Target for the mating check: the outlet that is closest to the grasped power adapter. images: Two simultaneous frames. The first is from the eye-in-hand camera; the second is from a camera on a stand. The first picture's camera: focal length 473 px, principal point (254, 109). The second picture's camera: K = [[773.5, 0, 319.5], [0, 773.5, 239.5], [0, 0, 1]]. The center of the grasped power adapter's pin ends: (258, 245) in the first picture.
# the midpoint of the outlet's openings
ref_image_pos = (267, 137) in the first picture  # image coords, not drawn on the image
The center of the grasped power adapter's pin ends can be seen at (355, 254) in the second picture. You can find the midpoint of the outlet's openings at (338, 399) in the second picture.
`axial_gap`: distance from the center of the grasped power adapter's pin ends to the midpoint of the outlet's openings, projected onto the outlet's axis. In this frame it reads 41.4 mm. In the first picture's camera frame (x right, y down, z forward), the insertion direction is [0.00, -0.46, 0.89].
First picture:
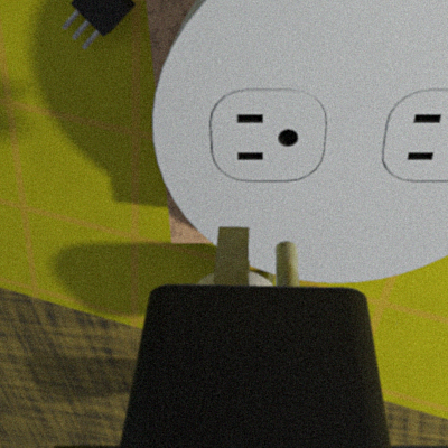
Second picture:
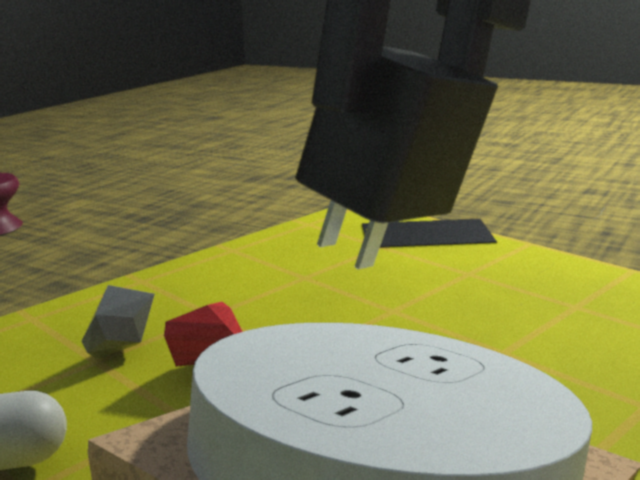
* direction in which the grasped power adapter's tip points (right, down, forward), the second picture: [-0.28, 0.90, 0.33]
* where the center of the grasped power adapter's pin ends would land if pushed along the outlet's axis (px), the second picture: (338, 404)
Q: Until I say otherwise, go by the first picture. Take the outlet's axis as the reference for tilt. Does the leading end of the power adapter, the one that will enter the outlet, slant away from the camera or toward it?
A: toward
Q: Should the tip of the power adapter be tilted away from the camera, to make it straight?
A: Yes
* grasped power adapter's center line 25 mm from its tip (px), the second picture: (386, 164)
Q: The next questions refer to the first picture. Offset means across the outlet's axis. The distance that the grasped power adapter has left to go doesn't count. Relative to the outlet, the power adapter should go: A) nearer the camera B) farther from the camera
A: A
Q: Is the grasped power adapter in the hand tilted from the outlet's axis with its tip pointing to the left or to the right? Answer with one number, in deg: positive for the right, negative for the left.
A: 1.7
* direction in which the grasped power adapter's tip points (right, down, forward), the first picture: [0.02, -0.66, 0.75]
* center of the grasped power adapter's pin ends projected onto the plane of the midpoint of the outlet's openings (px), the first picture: (257, 144)
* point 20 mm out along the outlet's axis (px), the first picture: (269, 178)
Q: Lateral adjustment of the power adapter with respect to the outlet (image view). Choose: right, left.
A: Right
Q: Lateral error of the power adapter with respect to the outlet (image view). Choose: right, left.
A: Left
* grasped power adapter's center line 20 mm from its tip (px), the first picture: (257, 341)
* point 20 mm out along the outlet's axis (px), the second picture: (346, 329)
